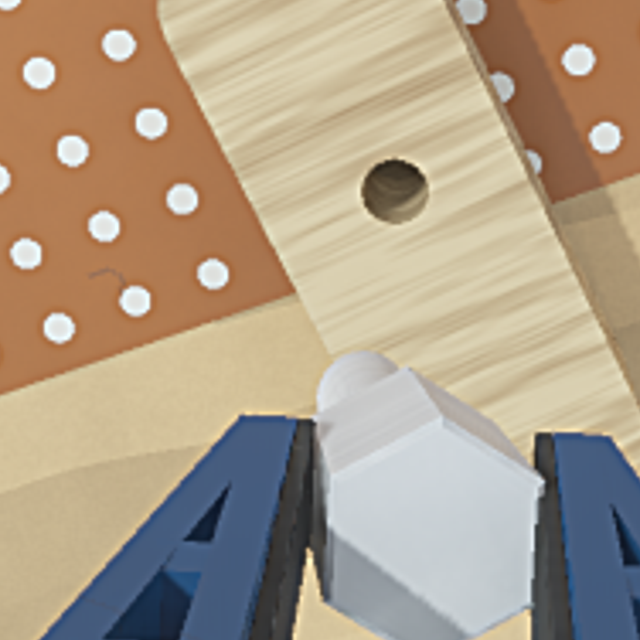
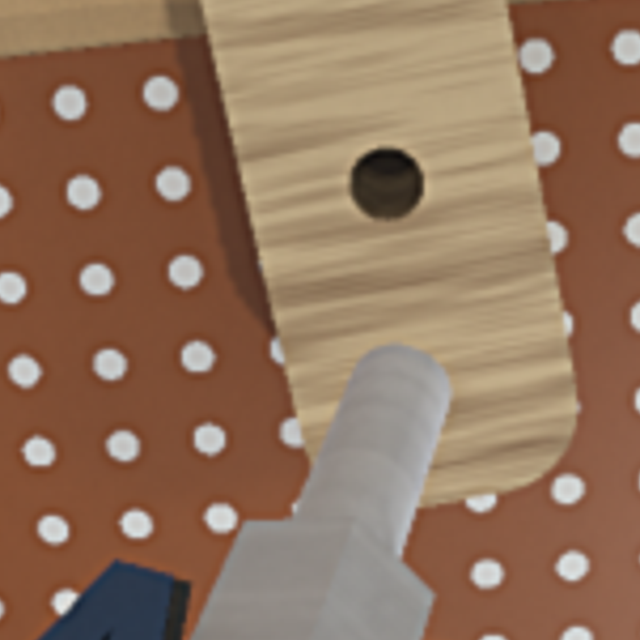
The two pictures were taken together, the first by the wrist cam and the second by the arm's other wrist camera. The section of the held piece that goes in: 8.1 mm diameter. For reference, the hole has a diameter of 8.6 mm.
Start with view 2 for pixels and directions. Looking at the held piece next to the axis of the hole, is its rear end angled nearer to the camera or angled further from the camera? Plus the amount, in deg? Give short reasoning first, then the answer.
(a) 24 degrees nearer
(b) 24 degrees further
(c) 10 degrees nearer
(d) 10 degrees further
Tip at (402, 384)
30 mm back along its center line: (314, 622)
If it were straight, that would be at (399, 561)
The difference has a component of 71.1 px further from the camera
At about 13.55 px/mm, that's 71.1 / 13.55 = 5.2 mm
Its rear end leans asin(5.2 / 30) = 10° that way, so its tip points nearer to the camera
Answer: d
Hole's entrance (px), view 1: (395, 191)
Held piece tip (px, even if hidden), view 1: (362, 395)
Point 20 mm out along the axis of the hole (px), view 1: (392, 242)
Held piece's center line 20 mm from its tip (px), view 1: (388, 447)
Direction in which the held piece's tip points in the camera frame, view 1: [-0.16, 0.00, 0.99]
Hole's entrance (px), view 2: (386, 184)
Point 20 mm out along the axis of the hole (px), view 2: (384, 236)
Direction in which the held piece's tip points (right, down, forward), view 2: [0.23, -0.44, 0.87]
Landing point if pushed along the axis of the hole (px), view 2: (404, 181)
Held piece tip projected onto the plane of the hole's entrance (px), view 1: (380, 197)

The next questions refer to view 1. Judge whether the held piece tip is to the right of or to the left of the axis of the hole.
Left

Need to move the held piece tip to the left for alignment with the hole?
No

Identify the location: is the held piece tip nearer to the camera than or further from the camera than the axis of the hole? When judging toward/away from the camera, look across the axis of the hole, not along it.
Further
